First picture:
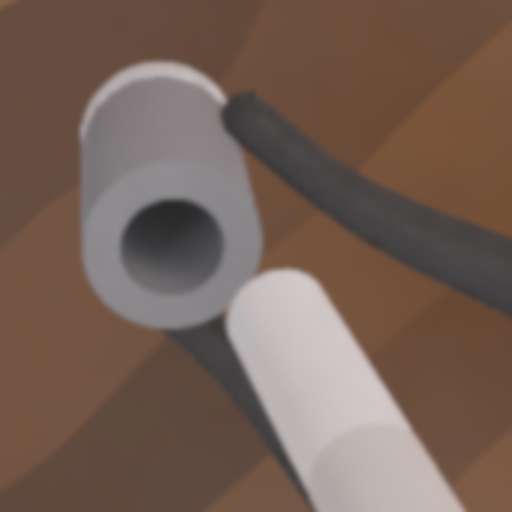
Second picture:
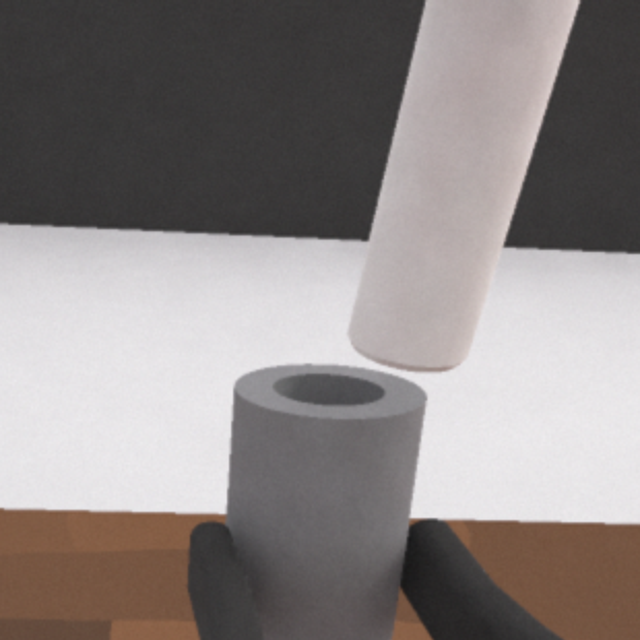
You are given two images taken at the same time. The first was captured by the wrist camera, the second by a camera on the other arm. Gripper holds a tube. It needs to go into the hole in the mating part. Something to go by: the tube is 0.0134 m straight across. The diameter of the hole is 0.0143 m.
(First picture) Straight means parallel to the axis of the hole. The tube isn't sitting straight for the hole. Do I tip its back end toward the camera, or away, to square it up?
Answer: Toward
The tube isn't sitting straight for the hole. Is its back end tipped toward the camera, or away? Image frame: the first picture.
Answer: Away
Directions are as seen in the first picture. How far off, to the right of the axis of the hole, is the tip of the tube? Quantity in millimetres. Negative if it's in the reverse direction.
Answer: 11.8
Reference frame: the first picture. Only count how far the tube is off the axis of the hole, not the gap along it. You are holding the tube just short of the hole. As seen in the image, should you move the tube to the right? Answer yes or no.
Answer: No
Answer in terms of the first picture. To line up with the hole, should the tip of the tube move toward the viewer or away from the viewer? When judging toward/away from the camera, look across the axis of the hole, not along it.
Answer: Toward
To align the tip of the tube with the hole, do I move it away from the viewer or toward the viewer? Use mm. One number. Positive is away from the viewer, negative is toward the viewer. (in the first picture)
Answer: -8.3
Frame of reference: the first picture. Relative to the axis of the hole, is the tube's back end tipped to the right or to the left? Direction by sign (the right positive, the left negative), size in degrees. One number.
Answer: 9
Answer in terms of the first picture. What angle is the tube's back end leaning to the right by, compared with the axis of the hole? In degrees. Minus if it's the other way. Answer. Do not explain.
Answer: 9
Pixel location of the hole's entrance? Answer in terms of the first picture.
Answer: (172, 247)
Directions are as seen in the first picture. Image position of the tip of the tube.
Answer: (274, 312)
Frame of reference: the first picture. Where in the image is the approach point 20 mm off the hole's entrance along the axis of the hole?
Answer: (181, 315)
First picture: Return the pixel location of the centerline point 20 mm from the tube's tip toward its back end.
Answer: (319, 391)
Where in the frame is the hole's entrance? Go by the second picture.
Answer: (328, 389)
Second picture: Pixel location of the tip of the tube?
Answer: (404, 350)
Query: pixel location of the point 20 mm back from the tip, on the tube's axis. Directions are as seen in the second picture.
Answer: (453, 173)
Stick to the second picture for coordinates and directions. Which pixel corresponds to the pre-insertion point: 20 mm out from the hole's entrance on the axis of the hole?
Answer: (344, 233)
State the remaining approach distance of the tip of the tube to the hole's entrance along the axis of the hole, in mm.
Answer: 8.7 mm
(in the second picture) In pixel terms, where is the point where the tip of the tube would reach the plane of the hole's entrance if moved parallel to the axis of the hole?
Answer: (395, 422)
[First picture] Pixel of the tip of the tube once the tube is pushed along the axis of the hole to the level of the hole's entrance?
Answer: (267, 283)
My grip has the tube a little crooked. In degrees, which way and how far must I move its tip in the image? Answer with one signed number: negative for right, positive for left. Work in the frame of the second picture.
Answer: -7°
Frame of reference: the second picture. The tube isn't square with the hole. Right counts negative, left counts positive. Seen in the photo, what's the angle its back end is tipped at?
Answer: -7°
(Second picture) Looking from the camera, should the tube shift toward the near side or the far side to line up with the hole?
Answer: Far side
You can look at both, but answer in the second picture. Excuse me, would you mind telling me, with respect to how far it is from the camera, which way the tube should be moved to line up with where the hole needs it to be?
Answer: Farther from the camera
